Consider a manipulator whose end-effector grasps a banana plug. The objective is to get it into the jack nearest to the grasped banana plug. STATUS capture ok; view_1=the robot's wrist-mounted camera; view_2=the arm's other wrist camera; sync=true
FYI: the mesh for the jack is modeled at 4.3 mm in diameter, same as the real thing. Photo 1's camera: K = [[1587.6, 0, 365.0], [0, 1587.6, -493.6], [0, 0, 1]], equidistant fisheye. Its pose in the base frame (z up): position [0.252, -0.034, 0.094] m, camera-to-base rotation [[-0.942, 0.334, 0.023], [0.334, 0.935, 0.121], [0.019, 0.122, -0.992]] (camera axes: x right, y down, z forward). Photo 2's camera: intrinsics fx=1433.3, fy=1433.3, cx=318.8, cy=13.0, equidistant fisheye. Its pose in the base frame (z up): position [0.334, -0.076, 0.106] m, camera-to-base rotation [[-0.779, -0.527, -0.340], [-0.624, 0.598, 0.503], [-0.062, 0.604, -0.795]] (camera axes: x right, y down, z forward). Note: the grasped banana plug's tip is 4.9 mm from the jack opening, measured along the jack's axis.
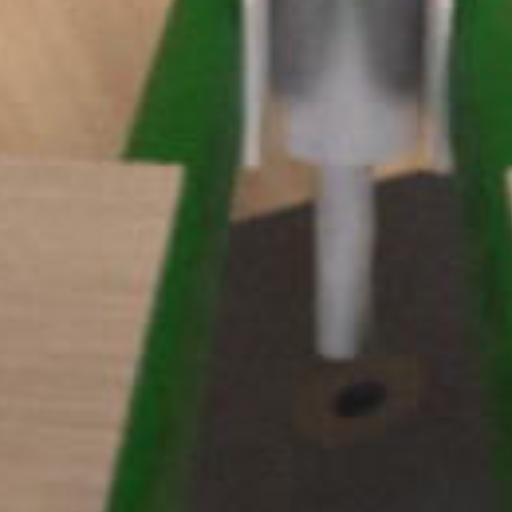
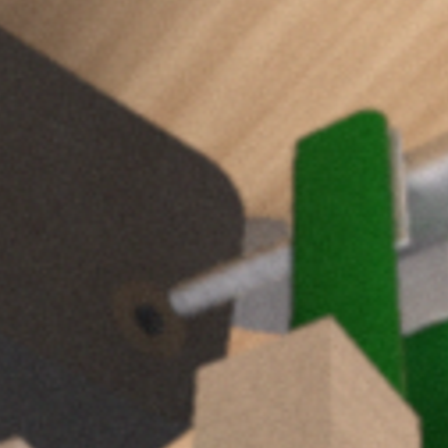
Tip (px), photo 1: (342, 350)
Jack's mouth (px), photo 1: (360, 398)
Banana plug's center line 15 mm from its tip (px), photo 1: (345, 170)
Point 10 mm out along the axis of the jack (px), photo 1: (312, 298)
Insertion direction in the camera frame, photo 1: [0.33, 0.93, 0.12]
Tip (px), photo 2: (175, 303)
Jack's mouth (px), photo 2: (149, 319)
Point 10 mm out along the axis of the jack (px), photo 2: (198, 277)
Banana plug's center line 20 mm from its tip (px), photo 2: (327, 238)
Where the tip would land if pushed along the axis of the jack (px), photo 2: (151, 323)
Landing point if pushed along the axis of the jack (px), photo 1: (365, 398)

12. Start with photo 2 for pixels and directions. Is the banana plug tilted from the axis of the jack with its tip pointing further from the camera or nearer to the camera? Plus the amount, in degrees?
14° nearer

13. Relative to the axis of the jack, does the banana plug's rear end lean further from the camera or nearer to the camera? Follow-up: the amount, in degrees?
14° further

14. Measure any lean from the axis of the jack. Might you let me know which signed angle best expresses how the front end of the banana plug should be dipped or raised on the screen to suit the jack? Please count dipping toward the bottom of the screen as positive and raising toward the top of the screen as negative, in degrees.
+15°

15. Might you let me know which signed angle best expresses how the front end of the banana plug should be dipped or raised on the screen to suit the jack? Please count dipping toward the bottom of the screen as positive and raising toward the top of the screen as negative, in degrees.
+15°
